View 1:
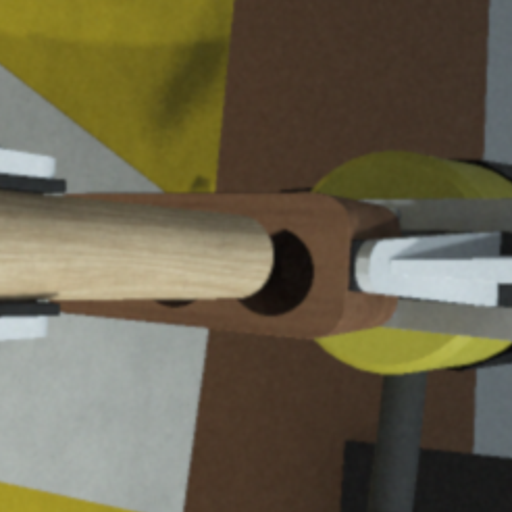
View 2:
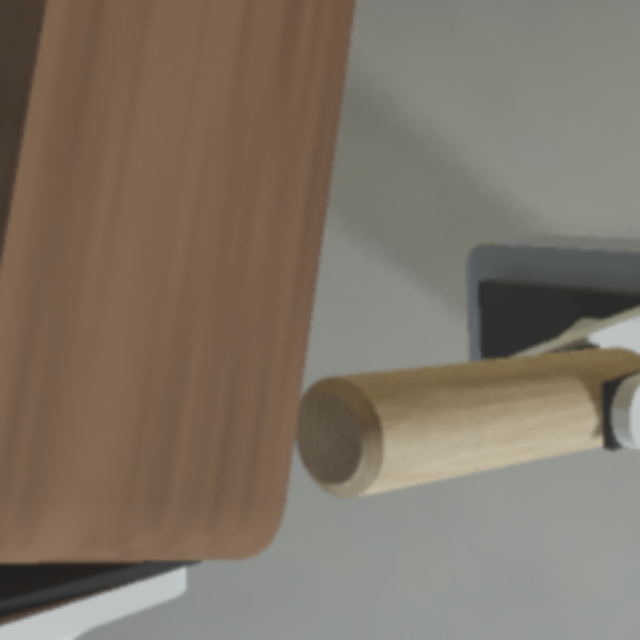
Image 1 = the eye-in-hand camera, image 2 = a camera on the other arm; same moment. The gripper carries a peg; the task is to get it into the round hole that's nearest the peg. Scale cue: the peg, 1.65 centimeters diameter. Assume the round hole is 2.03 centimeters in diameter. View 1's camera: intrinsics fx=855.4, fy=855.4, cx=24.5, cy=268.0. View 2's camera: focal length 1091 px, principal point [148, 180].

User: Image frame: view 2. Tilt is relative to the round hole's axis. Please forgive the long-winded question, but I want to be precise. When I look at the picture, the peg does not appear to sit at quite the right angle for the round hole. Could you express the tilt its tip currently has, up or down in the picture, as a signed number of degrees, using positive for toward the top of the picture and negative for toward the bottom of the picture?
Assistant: -9°
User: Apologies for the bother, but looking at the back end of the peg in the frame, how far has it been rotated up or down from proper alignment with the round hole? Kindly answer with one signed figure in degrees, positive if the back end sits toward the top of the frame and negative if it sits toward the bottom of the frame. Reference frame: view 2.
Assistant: +9°
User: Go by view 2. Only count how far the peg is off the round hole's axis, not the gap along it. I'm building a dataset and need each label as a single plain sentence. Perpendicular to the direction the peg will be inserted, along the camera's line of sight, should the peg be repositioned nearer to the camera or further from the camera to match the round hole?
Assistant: It should be repositioned nearer to the camera.
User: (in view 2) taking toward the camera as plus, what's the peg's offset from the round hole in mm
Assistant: -3.7 mm
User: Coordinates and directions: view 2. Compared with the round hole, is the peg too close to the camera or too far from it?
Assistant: Too far
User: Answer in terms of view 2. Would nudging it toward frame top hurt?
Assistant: No
